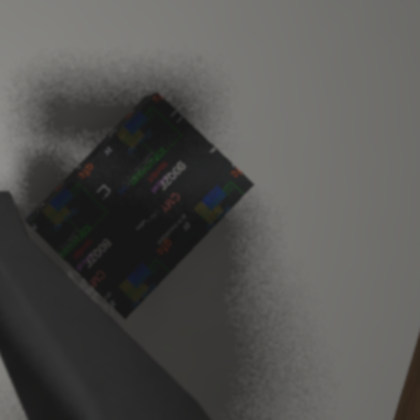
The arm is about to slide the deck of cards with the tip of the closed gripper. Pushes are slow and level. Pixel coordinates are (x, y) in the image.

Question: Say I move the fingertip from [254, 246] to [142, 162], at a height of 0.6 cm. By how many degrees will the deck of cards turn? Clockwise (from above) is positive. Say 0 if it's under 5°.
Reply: -41
